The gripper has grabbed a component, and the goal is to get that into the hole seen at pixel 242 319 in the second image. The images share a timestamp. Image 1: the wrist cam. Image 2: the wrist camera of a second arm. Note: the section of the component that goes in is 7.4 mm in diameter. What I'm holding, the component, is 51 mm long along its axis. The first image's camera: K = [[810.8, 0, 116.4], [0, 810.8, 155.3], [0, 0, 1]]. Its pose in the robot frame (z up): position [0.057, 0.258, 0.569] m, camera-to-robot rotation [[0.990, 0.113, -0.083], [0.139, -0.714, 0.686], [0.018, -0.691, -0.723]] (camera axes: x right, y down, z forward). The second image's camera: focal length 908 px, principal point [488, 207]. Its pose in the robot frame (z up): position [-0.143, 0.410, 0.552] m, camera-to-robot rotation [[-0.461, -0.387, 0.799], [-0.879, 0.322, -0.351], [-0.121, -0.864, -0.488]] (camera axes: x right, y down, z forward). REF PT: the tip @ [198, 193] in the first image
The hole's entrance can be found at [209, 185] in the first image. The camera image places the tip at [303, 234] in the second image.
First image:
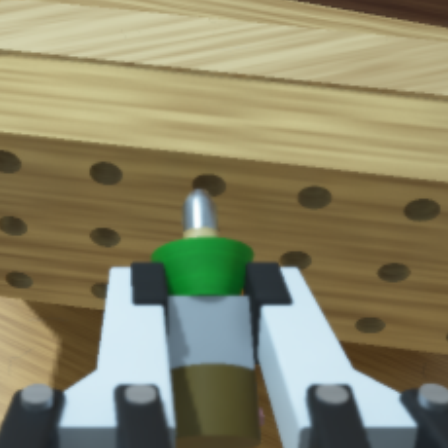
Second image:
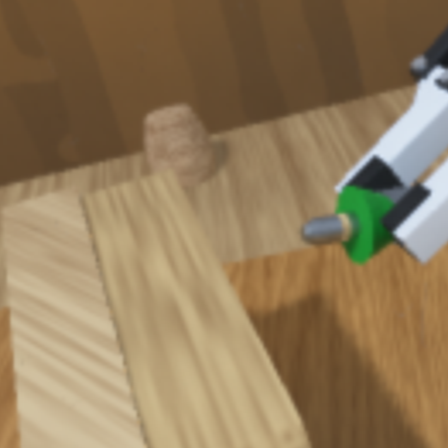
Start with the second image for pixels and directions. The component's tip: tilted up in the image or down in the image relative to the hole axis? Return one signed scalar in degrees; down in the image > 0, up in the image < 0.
-8

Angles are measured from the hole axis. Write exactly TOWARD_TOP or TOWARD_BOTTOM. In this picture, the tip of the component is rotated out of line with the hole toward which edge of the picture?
TOWARD_TOP

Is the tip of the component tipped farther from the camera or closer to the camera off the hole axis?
Closer

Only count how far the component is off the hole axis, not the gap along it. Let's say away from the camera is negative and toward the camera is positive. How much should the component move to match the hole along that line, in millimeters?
-12.5 mm

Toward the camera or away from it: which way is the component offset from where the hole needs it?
Toward
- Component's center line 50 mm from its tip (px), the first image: [212, 440]
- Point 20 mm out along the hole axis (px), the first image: [203, 250]
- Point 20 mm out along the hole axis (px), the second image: [315, 292]
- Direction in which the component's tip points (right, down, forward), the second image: [-0.81, 0.15, -0.57]
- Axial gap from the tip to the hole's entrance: 20.2 mm
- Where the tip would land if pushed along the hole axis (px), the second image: [225, 261]
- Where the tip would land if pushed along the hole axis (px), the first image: [204, 127]
